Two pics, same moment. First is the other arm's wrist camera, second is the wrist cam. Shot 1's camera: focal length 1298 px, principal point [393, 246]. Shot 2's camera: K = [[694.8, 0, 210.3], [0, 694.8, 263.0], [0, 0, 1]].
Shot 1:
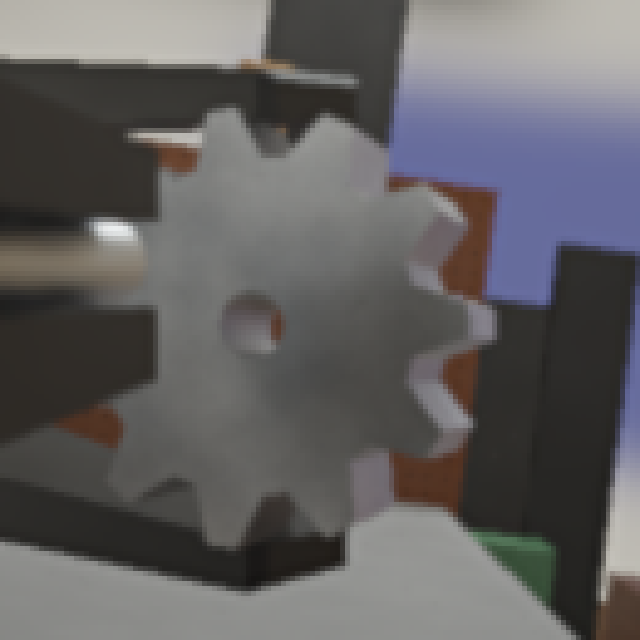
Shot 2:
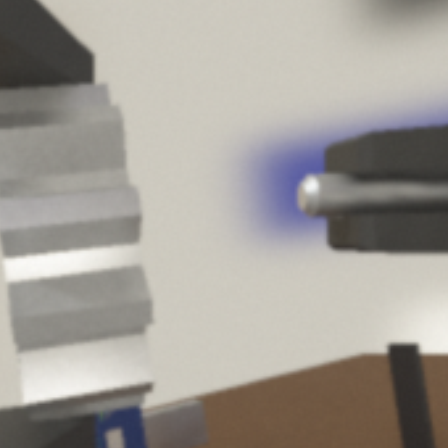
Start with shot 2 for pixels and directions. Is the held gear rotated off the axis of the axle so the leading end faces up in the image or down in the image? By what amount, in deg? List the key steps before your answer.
Leading end at [122, 245]
10 mm back along its center line: [57, 253]
If it were straight, that would be at [57, 248]
The difference has a component of 4.9 px down in the image
At about 6.52 px/mm, that's 4.9 / 6.52 = 0.8 mm
Its back end leans asin(0.8 / 10) = 5° that way, so its leading end points up in the image
=> up, 5 deg

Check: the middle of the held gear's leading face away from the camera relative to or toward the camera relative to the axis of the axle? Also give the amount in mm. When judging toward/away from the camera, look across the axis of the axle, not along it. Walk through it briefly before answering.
Shot 2: leading end at [122, 245], axle at [301, 196]
Shot 1: leading end at [251, 324], axle at [117, 263]
Let g be the gap along the axis, d the offset away from shot 2's camera, and s the offset downward in shot 2
s ≈ 6.7 mm
In shot 2 it looks 28.0 mm out along the axis: 0.93 g + 0.37 d - 0.01 s = 28.0
In shot 1 it looks 14.7 mm out along the axis: 0.44 g + 0.9 d + 0.01 s = 14.7
Solving: g = 29.4 mm, d = 1.9 mm
=> away, 1.9 mm

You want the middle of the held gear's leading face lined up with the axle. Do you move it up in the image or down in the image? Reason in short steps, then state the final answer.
Leading end at [122, 245], axle at [301, 196]
Gap along the axis ≈ 29.5 mm
Pushed straight on, it lands at [299, 237]
Its miss has a component of 40.3 px down in the image
Scale that way ≈ 6.05 px/mm
Offset = 40.3 / 6.05 = 6.7 mm
=> up
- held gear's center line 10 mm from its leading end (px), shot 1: [280, 327]
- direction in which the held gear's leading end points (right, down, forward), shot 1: [-0.24, -0.09, -0.97]
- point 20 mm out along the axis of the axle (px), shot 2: [182, 200]
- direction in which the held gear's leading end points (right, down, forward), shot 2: [0.96, -0.13, 0.24]
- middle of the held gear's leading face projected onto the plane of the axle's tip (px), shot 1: [135, 338]

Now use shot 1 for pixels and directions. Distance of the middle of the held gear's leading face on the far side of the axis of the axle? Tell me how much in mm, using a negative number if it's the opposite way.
-1.4

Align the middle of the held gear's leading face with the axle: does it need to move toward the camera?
no
